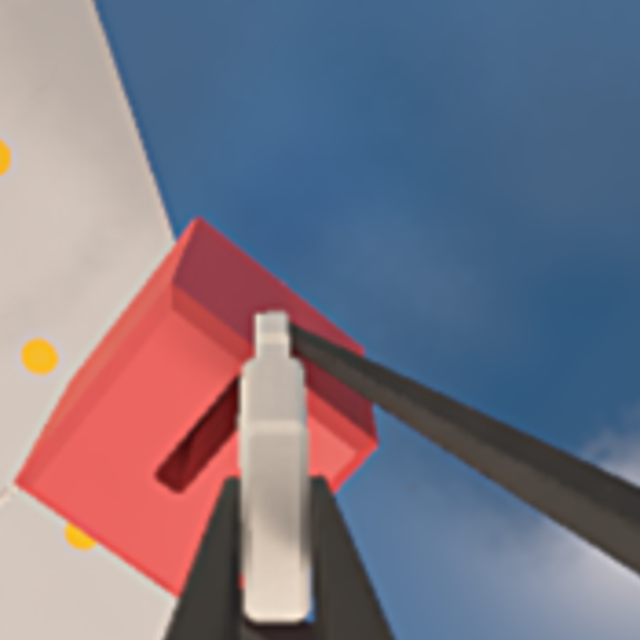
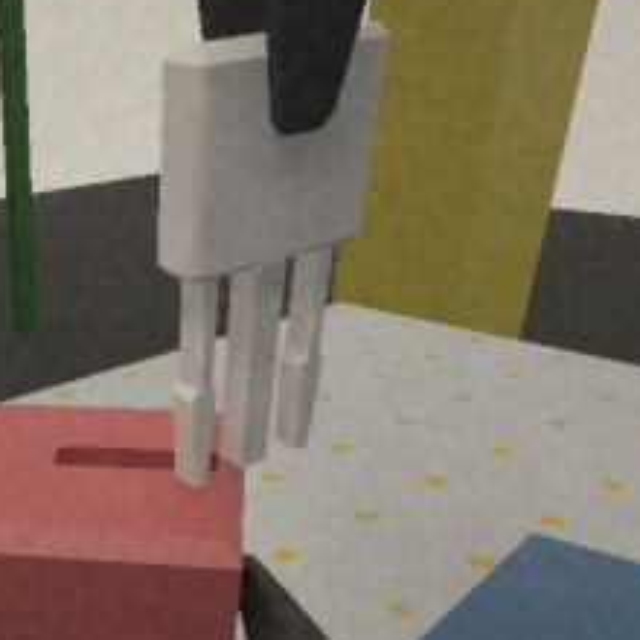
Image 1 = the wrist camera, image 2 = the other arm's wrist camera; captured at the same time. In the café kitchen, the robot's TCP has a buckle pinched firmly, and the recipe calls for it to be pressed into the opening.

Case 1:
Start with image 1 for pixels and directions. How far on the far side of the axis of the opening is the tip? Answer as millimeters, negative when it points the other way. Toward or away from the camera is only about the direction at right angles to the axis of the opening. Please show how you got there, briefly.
Image 1: tip at (272, 374), opening at (208, 436)
Image 2: tip at (241, 459), opening at (135, 458)
Let g be the gap along the axis, d the offset away from image 1's camera, and s the offset to the right in image 1
s ≈ 8.3 mm
In image 1 it looks -10.7 mm out along the axis: 0.38 g + 0.92 d - 0.06 s = -10.7
In image 2 it looks -0.2 mm out along the axis: 0.89 g - 0.2 d - 0.42 s = -0.2
Solving: g = 1.1 mm, d = -11.5 mm
Answer: -11.5

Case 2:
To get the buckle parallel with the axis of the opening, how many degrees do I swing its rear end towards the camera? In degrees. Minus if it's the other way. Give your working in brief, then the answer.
Tip at (272, 374)
30 mm back along its center line: (274, 459)
If it were straight, that would be at (267, 453)
The difference has a component of 4.9 px away from the camera
At about 7.47 px/mm, that's 4.9 / 7.47 = 0.7 mm
Its rear end leans asin(0.7 / 30) = 1° that way, so its tip points towards the camera
Answer: 1

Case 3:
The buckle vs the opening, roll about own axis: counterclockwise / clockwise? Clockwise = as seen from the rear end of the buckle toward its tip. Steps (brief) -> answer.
Across its tip, its midline runs from (258, 374) to (287, 374)
Matched to the opening, that would run from (261, 365) to (284, 383)
So it's rolled about 40° counterclockwise
Answer: counterclockwise

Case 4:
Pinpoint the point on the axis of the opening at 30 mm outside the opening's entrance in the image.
(191, 523)

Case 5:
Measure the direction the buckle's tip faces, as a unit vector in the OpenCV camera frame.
[0.02, -0.44, 0.90]

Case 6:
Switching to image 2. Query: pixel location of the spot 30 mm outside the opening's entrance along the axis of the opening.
(138, 230)

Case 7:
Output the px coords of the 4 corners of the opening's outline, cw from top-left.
(59, 445), (218, 452), (217, 472), (51, 464)

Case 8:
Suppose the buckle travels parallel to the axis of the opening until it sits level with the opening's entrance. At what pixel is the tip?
(241, 467)

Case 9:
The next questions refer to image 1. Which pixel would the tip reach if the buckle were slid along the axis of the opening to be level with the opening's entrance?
(272, 372)

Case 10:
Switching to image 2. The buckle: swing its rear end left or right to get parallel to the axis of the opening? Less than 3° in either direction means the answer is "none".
none
